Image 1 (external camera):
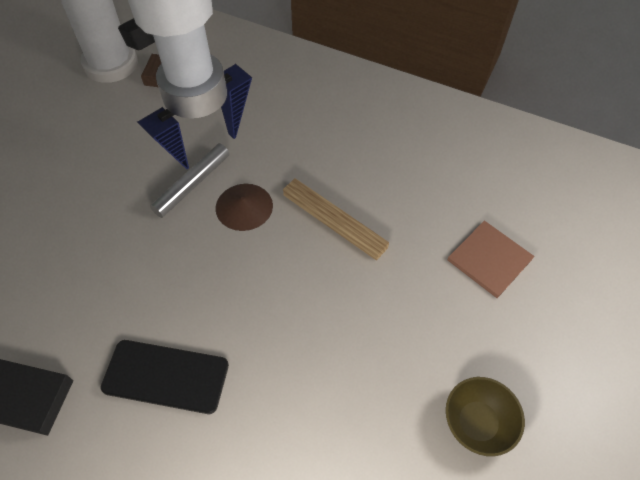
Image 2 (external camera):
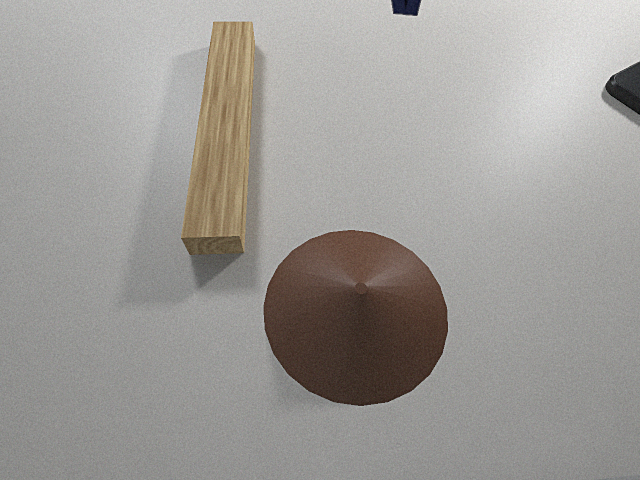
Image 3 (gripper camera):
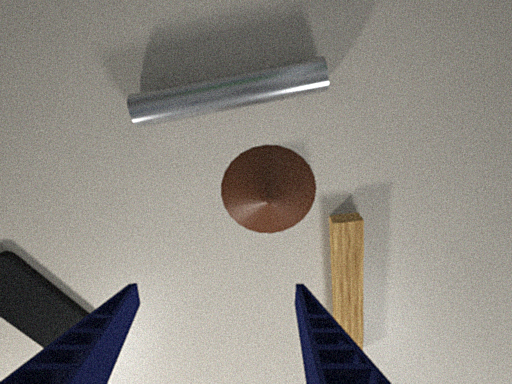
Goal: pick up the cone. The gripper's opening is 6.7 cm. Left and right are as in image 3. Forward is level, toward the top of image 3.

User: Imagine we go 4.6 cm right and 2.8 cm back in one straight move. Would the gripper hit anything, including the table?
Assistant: No.
